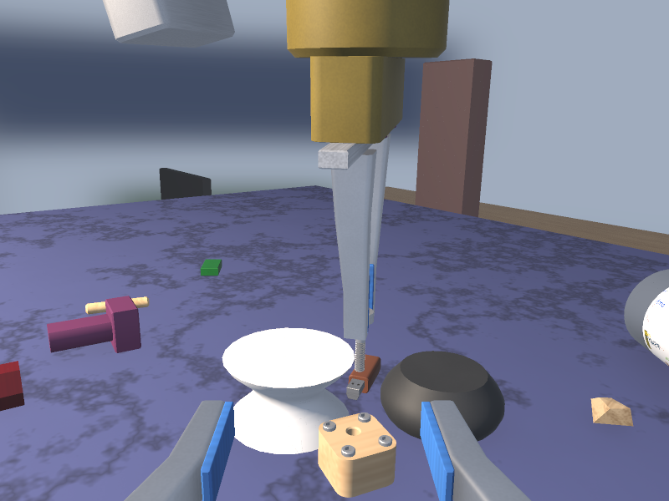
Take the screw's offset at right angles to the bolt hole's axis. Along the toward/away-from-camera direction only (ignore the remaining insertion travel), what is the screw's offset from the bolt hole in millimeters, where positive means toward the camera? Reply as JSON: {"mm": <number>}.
{"mm": -7.7}
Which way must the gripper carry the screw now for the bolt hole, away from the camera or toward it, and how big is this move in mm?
Toward the camera, 7.7 mm.
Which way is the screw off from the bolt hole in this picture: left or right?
right
